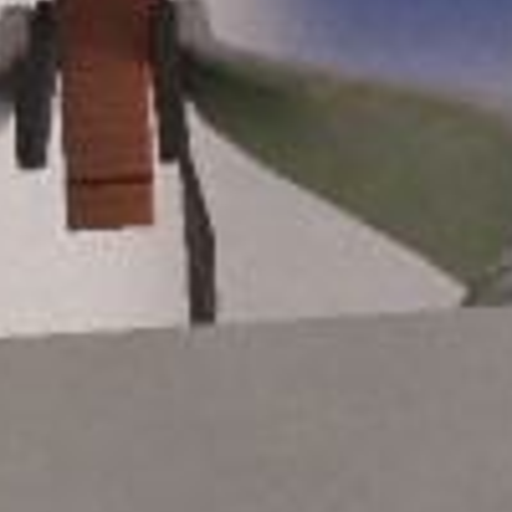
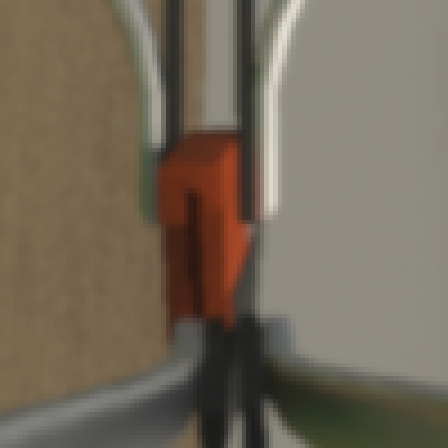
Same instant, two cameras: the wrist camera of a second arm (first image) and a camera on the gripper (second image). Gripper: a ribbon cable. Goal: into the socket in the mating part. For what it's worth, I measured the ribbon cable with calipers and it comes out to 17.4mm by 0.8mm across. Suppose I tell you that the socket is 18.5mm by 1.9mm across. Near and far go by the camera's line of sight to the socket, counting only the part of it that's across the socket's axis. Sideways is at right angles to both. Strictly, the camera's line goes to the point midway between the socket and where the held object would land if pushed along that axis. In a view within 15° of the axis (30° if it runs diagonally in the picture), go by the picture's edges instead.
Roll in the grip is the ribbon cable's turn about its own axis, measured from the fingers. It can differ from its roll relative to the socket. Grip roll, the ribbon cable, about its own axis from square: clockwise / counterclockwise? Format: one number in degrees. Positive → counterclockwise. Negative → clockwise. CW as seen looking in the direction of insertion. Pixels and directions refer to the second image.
-6

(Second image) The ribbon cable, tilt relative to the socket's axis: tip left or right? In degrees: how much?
0°

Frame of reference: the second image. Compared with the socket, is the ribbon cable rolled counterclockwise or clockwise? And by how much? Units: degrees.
clockwise, 6°

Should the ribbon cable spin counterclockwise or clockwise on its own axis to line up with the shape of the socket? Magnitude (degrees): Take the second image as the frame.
counterclockwise, 6°

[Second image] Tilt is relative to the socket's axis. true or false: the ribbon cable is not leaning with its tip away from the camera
false

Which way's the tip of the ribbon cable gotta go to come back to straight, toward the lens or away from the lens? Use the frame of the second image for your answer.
Toward
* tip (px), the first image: (195, 181)
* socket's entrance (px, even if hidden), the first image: (109, 149)
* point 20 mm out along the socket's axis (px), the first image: (116, 309)
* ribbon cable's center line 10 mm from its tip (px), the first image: (199, 262)
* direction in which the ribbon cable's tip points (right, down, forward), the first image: [-0.03, -0.92, -0.39]
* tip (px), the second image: (255, 289)
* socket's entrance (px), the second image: (193, 260)
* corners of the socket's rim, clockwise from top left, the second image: (182, 190), (197, 190), (204, 330), (190, 330)
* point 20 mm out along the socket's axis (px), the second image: (169, 306)
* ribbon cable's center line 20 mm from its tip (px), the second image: (241, 334)
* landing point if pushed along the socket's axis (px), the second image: (260, 275)
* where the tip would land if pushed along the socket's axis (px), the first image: (194, 131)

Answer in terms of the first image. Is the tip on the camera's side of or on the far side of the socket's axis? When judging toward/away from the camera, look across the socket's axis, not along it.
far side

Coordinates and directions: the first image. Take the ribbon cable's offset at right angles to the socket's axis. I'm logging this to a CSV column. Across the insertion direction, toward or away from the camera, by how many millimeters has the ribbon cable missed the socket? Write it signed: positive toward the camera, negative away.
-2
